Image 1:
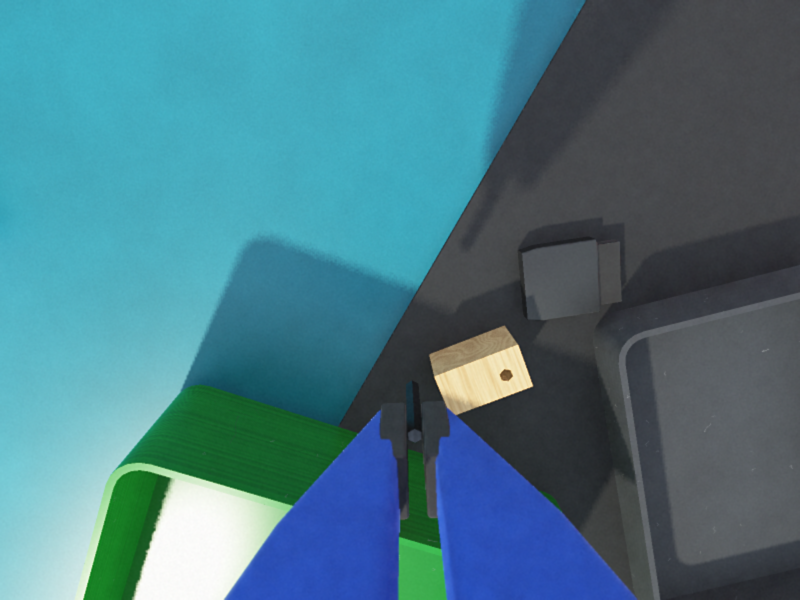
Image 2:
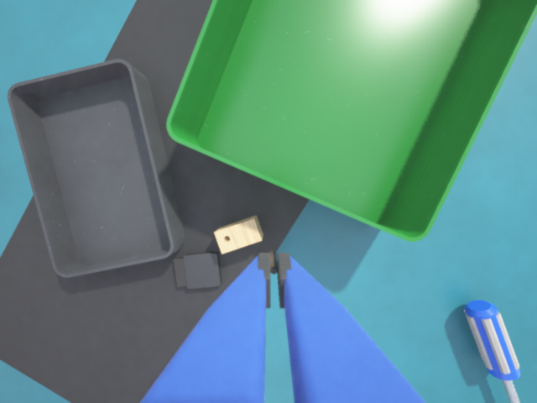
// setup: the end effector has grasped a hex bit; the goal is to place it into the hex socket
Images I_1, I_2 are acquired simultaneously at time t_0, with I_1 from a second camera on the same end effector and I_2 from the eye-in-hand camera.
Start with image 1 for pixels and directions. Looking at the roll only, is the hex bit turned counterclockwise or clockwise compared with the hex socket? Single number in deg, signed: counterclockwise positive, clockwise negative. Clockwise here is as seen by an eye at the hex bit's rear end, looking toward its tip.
-19

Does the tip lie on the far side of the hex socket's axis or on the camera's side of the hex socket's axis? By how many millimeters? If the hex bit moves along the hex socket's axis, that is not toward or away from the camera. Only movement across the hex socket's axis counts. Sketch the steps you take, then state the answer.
Image 1: tip at (412, 386), hex socket at (506, 375)
Image 2: tip at (273, 252), hex socket at (227, 238)
Let g be the gap along the axis, d the offset away from image 1's camera, and s the offset to the right in image 1
s ≈ -32.8 mm
In image 1 it looks -11.1 mm out along the axis: 0.46 g + 0.87 d + 0.16 s = -11.1
In image 2 it looks -13.9 mm out along the axis: 0.29 g - 0.49 d + 0.82 s = -13.9
Solving: g = 17.7 mm, d = -16.1 mm
Answer: Camera's side, 16.1 mm

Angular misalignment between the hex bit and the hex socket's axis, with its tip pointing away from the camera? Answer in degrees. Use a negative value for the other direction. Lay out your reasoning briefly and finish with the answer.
Tip at (412, 386)
30 mm back along its center line: (414, 430)
If it were straight, that would be at (418, 432)
The difference has a component of 3.8 px towards the camera
At about 3.19 px/mm, that's 3.8 / 3.19 = 1.2 mm
Its rear end leans asin(1.2 / 30) = 2° that way, so its tip points away from the camera
Answer: 2

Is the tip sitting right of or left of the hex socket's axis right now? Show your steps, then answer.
Tip at (412, 386), hex socket at (506, 375)
Gap along the axis ≈ 17.5 mm
Pushed straight in, it lands at (409, 366)
Its miss has a component of 88.3 px left
Scale that way ≈ 2.69 px/mm
Offset = 88.3 / 2.69 = 32.8 mm
Answer: Left

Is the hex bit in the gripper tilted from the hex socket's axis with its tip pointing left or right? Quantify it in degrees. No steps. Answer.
Right, 1 degree
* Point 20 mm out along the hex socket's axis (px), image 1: (519, 399)
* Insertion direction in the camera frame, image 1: [-0.04, -0.27, 0.96]
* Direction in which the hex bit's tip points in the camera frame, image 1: [0.00, -0.24, 0.97]
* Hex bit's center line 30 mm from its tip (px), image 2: (273, 268)
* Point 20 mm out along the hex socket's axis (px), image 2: (221, 245)
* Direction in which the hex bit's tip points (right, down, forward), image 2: [0.00, -0.10, 0.99]
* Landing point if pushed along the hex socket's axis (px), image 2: (273, 246)
